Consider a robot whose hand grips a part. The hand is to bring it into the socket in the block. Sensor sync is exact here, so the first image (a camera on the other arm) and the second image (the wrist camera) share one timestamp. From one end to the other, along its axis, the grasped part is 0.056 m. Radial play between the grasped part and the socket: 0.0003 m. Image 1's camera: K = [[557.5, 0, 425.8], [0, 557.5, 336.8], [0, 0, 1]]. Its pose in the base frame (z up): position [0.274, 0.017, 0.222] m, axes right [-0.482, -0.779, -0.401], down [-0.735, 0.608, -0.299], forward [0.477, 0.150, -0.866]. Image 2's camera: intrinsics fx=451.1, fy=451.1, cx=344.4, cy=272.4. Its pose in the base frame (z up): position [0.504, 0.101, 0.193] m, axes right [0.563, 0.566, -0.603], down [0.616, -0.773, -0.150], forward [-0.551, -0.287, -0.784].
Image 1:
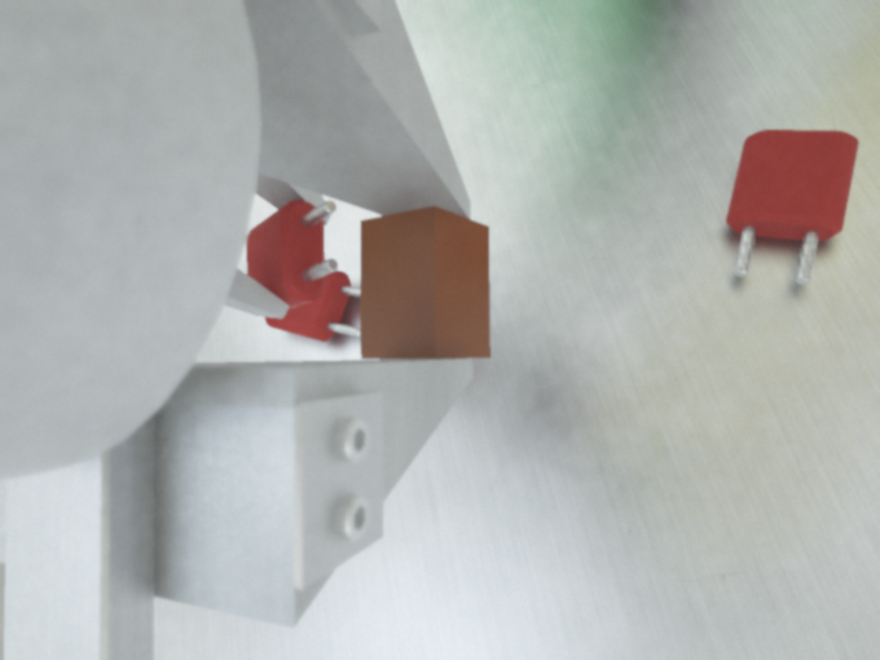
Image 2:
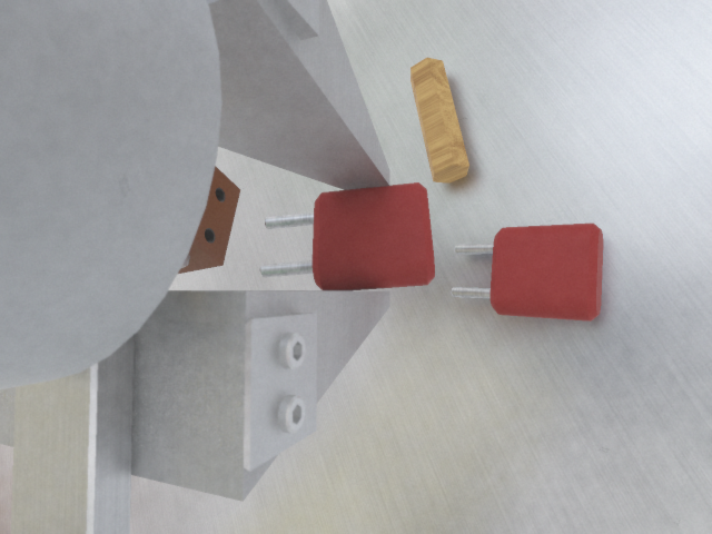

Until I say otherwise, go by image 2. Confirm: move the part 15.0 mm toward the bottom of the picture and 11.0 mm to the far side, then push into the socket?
Not yet. That move goes the wrong way. Tilt the part's back end 7° toward the top of the picture and 16° to the near side, pivoting on its leading end. Shift the part 15.0 mm toward the top of the picture and 11.0 mm to the far side. Then slide it straight in.

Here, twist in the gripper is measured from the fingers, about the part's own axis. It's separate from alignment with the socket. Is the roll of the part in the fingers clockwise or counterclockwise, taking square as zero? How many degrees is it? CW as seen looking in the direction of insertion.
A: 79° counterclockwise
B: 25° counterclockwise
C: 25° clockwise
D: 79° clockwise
C
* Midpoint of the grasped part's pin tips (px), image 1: (332, 235)
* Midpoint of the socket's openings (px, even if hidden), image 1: (393, 286)
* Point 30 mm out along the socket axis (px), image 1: (320, 293)
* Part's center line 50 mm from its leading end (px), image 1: (271, 267)
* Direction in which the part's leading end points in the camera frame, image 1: [0.61, -0.11, -0.79]
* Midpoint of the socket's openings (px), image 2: (215, 214)
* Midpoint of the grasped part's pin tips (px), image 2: (263, 246)
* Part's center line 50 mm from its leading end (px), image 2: (410, 233)
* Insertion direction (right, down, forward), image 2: [-0.89, 0.14, 0.43]
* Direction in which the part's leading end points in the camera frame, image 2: [-0.99, 0.08, 0.14]
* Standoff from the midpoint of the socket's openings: 25.8 mm
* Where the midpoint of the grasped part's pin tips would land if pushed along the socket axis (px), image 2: (206, 258)
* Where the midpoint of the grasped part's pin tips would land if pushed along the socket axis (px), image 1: (395, 223)

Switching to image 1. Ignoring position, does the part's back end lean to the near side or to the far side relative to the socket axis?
Far side
